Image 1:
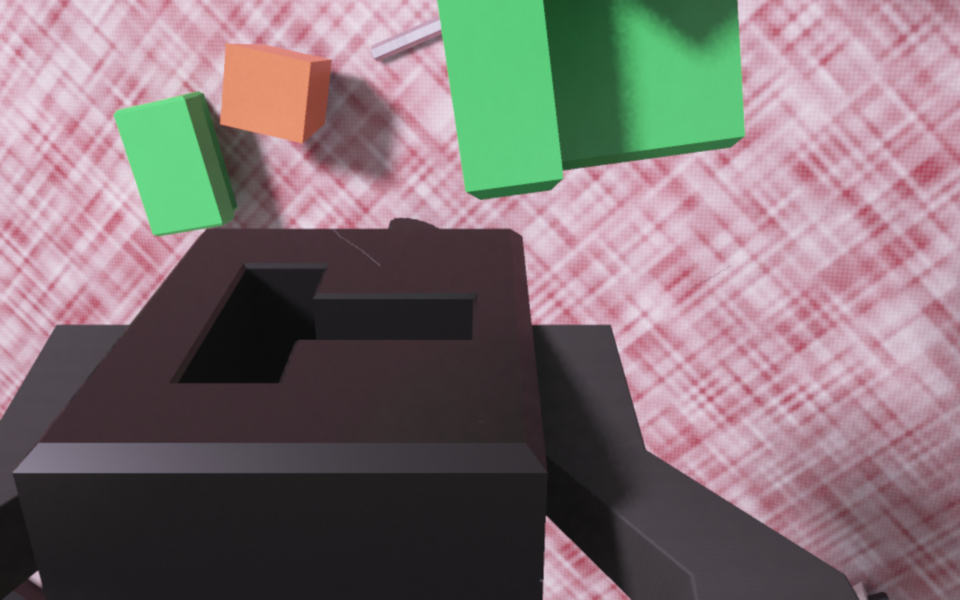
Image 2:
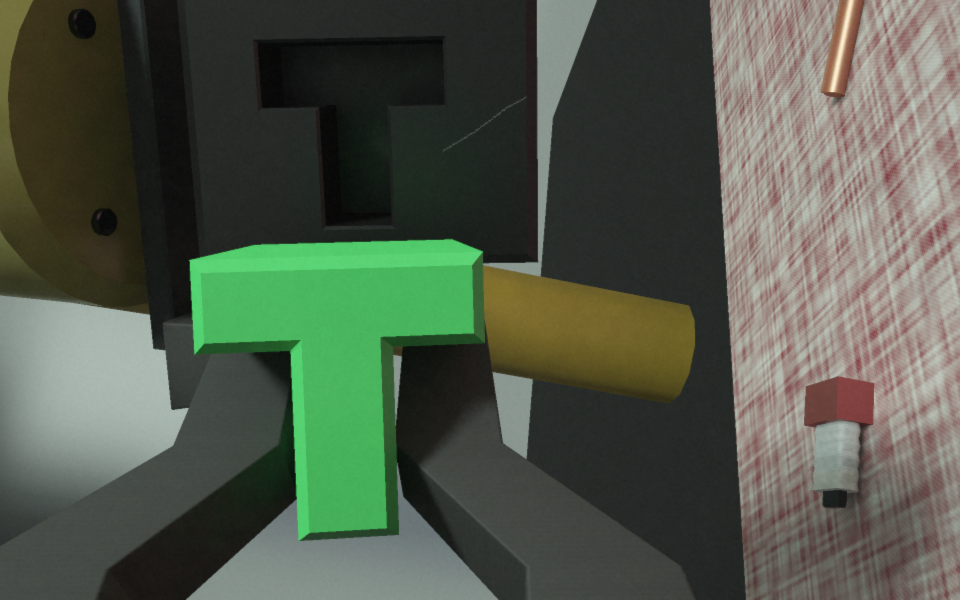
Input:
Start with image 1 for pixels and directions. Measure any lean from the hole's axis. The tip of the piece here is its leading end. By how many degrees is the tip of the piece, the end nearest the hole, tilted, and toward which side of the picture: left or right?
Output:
8° to the right
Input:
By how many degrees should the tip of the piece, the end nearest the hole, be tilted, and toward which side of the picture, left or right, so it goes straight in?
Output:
8° to the left
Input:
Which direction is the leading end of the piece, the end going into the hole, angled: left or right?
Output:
right
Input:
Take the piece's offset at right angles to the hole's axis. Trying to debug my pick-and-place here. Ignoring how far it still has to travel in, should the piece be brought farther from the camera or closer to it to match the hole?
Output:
Closer
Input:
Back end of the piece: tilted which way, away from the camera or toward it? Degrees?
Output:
Away from the camera, 7°
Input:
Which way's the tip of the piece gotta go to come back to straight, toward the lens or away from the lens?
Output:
Away
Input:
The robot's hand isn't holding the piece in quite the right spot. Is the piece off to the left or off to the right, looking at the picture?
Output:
It's off to the right.
